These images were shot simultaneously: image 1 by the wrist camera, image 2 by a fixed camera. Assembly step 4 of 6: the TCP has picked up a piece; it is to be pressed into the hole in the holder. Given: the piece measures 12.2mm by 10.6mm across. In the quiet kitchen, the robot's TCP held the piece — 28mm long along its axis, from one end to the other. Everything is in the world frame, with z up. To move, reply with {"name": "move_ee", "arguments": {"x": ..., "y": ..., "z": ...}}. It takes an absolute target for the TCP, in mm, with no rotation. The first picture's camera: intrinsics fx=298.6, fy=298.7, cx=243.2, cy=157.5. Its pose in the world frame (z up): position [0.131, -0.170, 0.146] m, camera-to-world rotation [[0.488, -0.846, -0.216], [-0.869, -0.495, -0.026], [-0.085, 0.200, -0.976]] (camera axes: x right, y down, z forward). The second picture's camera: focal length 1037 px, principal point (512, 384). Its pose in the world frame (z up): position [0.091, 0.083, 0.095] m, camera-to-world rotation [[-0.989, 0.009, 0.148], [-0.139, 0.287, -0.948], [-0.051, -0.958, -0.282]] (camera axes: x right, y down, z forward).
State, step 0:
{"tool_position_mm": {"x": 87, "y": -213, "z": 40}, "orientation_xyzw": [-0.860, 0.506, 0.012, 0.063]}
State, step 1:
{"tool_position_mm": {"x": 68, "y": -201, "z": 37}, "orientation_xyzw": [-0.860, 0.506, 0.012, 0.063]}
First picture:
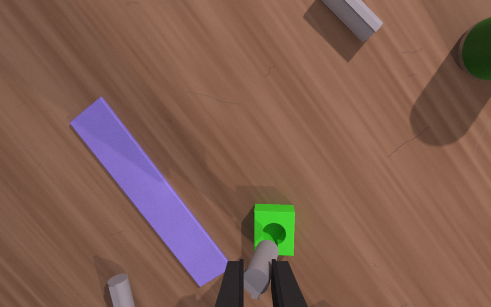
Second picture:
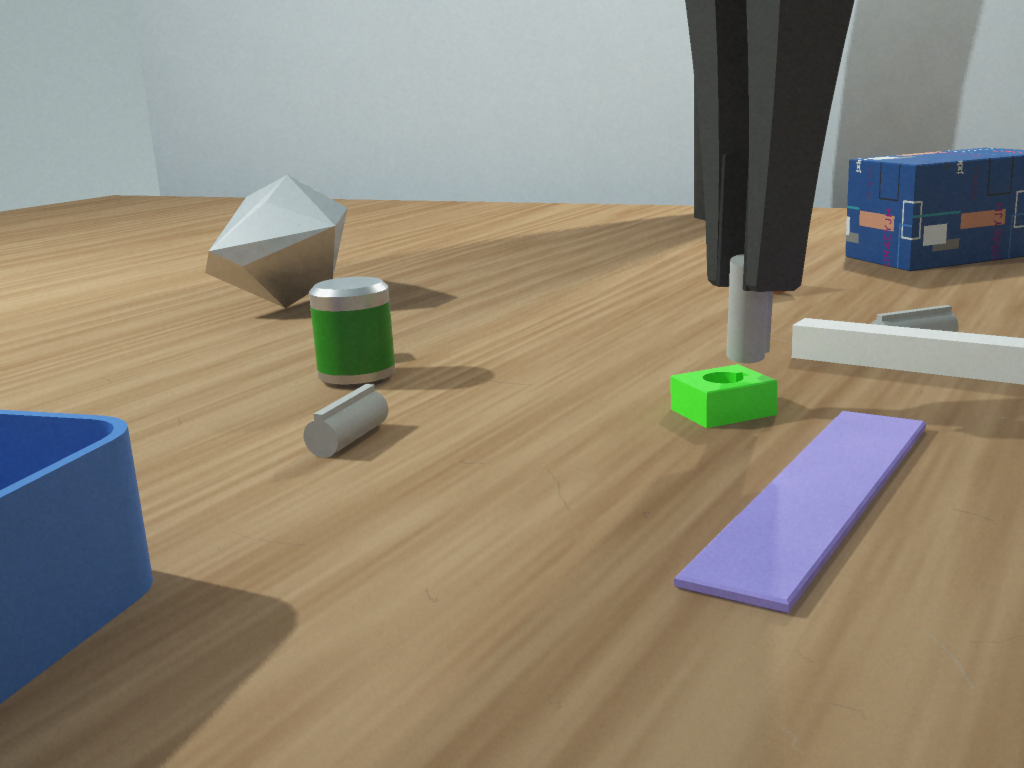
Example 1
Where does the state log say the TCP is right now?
{"x": 68, "y": -201, "z": 37}
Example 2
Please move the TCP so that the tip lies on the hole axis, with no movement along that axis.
{"name": "move_ee", "arguments": {"x": 74, "y": -201, "z": 37}}
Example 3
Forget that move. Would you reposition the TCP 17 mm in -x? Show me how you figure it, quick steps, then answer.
Now at {"x": 68, "y": -201, "z": 37}
Move by {"x": -17, "y": 0, "z": 0}
x: 68 - 17 = 51
y: -201 + 0 = -201
z: 37 + 0 = 37
Final answer: {"name": "move_ee", "arguments": {"x": 51, "y": -201, "z": 37}}
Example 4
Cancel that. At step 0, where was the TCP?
{"x": 87, "y": -213, "z": 40}
